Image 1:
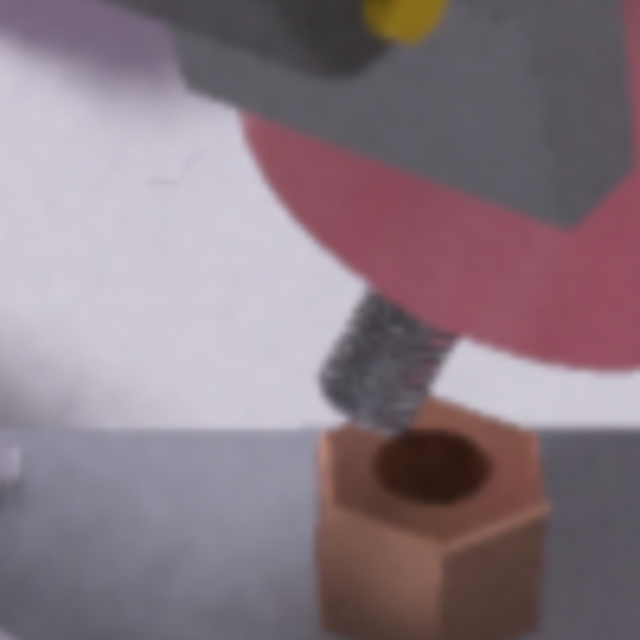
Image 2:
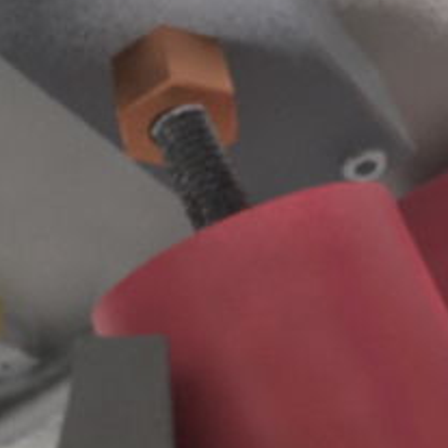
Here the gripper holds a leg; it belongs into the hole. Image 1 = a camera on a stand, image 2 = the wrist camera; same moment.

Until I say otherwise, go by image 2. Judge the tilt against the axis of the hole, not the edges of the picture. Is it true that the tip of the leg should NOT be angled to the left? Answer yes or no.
yes
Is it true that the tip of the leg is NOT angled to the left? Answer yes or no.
no
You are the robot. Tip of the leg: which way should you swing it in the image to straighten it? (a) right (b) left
a
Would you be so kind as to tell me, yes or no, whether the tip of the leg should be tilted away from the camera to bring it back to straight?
Yes
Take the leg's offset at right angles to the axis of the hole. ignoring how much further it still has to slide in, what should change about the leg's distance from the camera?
make it farther
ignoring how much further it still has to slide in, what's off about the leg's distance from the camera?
it's too close
